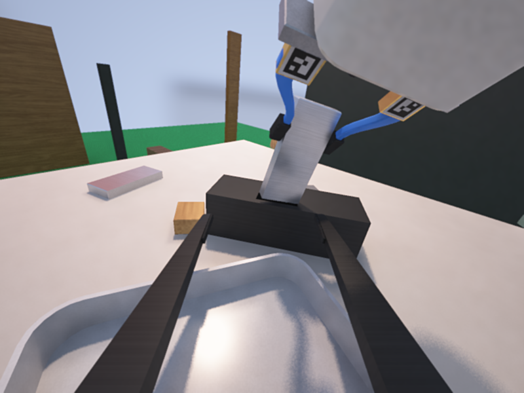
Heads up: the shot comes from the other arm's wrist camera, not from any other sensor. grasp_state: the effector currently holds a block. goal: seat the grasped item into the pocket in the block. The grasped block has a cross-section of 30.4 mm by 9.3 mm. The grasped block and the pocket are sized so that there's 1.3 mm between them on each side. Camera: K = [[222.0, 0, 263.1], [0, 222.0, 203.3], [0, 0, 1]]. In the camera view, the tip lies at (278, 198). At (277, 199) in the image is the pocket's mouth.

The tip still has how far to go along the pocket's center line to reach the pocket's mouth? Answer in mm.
3 mm
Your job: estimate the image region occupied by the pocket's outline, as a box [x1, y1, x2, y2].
[255, 192, 298, 206]
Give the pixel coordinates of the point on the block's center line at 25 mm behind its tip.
(290, 169)
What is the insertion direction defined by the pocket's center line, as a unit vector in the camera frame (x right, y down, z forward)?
[-0.11, 0.87, 0.48]
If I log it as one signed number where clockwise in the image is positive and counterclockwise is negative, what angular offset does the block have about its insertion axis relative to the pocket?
-23°
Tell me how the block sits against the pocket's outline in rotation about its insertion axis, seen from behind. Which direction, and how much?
Counterclockwise, 23 degrees
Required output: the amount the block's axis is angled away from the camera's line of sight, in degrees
62
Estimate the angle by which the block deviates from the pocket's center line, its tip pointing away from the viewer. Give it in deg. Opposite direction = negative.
1
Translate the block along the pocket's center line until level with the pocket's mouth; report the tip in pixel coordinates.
(278, 202)
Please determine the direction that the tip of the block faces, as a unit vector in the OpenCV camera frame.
[-0.31, 0.81, 0.51]
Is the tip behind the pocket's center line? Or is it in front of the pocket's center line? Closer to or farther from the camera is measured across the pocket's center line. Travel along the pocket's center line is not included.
In front
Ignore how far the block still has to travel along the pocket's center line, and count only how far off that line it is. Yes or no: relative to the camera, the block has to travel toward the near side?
No
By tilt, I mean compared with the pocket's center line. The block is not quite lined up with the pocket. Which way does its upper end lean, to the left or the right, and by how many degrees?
To the right, 12°
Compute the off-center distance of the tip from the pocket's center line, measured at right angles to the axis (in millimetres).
5
